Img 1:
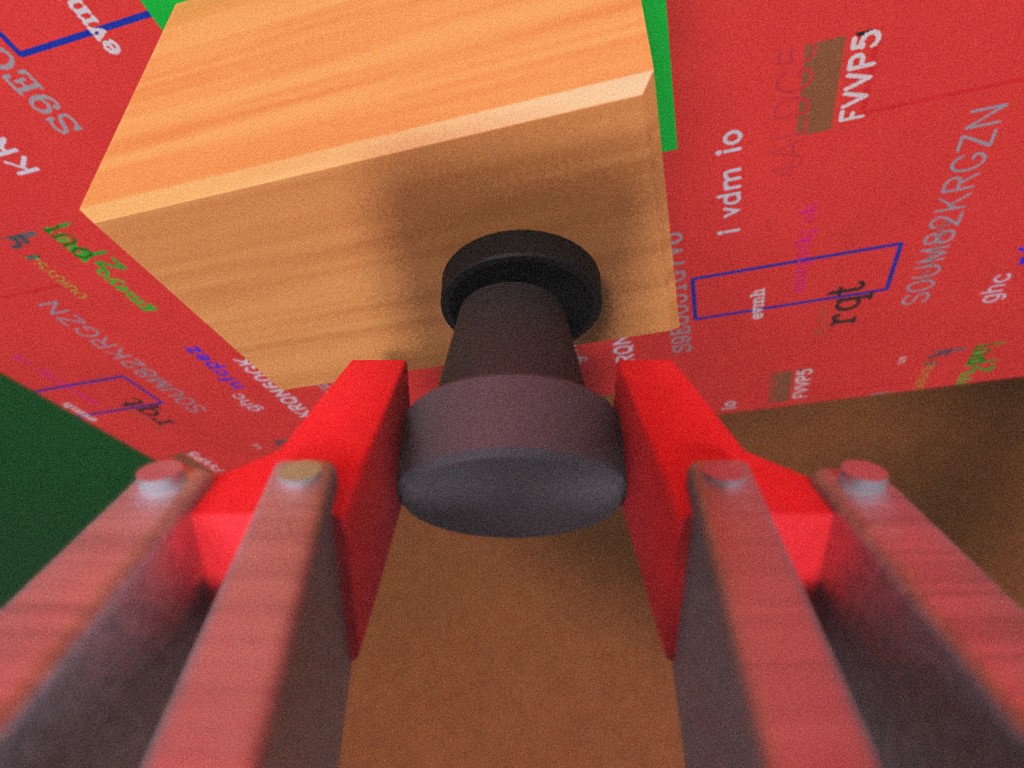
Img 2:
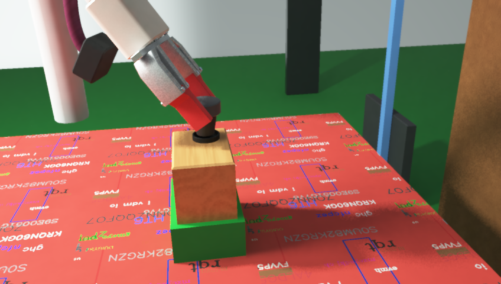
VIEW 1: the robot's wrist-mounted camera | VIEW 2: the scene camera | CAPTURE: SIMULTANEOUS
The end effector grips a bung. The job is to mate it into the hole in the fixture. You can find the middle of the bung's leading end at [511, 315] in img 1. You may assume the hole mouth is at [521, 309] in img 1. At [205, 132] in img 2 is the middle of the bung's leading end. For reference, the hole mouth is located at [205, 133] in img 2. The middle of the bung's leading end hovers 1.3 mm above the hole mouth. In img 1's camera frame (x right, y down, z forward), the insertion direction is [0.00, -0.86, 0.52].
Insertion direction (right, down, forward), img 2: [0.02, 0.92, 0.39]
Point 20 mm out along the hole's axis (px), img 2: [204, 115]
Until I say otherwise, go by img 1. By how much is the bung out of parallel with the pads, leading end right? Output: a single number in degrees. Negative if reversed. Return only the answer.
0
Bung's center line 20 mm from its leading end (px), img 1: [511, 412]
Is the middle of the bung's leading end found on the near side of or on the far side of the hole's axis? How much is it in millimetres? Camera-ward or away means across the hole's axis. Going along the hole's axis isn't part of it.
0 mm
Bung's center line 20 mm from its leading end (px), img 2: [204, 115]
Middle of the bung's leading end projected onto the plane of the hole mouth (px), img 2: [205, 134]
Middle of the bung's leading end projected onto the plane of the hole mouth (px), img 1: [511, 309]
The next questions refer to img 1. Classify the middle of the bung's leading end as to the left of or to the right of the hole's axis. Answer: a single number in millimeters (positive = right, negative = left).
-2
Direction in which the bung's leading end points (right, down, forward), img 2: [0.02, 0.92, 0.39]
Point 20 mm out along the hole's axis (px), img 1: [522, 404]
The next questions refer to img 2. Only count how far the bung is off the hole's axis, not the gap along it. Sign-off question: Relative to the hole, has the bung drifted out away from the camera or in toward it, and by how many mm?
In toward the camera, 2 mm
